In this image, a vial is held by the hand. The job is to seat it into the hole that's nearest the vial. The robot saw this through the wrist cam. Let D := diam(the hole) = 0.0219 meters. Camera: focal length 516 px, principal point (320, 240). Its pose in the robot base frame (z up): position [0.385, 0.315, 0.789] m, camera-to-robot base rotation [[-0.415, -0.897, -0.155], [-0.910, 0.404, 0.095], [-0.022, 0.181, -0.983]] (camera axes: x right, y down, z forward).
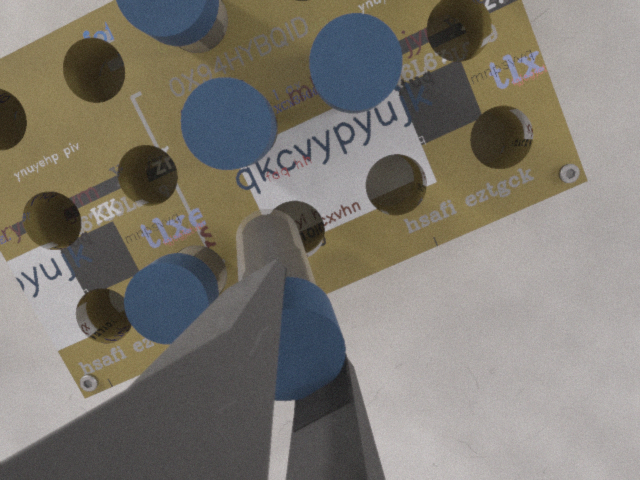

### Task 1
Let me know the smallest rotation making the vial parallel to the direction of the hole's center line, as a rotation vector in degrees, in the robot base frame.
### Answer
[-4, 18, 0]
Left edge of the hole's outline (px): (265, 230)
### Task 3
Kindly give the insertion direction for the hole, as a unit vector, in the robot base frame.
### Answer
[0.00, 0.00, -1.00]
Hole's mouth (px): (294, 230)
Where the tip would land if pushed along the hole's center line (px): (271, 231)
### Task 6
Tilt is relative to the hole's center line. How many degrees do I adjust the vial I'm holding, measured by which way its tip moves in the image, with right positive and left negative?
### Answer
11°
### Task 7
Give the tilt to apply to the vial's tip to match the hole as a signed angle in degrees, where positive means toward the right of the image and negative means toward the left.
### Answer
+11°
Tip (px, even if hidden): (267, 236)
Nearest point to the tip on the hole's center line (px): (292, 236)
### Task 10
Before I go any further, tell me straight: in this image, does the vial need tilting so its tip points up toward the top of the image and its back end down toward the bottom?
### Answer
No
